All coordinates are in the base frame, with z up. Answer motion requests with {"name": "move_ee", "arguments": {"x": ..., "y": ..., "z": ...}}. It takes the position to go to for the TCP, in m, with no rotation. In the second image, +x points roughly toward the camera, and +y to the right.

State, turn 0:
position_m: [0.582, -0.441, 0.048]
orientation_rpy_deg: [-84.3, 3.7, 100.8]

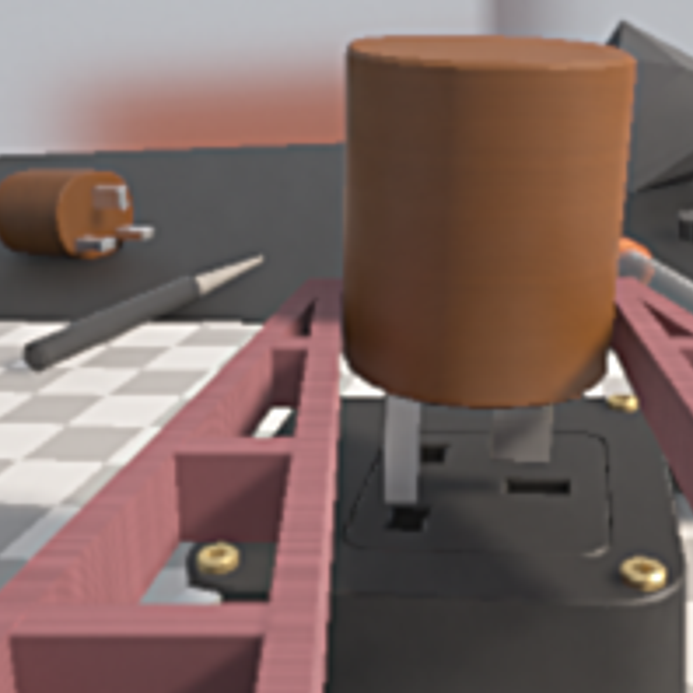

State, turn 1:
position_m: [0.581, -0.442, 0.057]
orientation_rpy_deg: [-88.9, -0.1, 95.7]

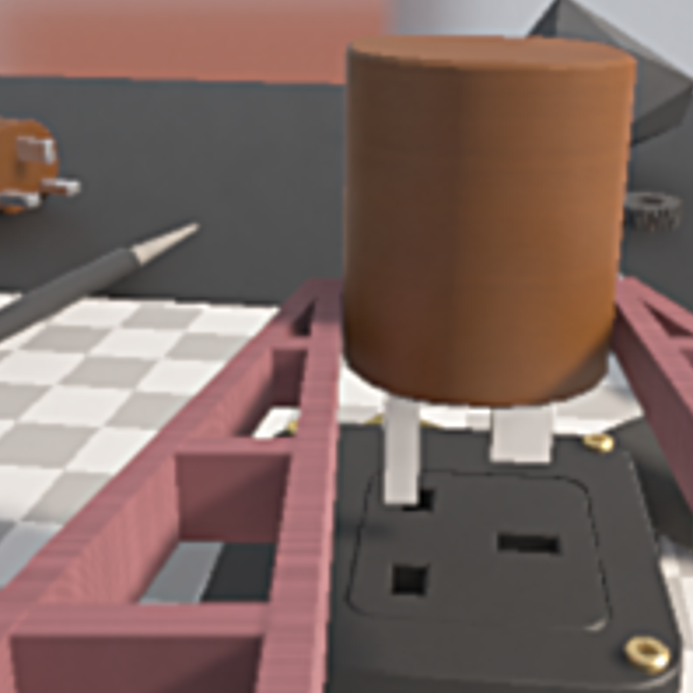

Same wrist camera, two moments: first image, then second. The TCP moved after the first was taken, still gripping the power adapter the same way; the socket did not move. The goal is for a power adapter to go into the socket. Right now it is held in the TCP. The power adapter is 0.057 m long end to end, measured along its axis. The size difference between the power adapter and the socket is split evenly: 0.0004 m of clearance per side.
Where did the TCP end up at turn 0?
[0.582, -0.441, 0.048]

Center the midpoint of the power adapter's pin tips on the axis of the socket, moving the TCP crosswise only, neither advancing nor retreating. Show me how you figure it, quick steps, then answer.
Now at [0.581, -0.442, 0.057]
Move by [-0.004, 0.002, 0.000]
x: 0.581 - 0.004 = 0.577
y: -0.442 + 0.002 = -0.440
z: 0.057 + 0.000 = 0.057
Answer: {"name": "move_ee", "arguments": {"x": 0.577, "y": -0.440, "z": 0.057}}
